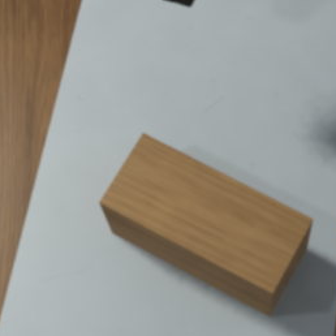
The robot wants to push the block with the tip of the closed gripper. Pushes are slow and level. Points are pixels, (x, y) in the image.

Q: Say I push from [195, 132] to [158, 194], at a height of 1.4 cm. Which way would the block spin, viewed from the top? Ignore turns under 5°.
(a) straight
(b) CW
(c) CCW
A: c

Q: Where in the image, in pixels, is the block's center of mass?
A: [207, 226]

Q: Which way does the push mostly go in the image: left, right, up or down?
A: down
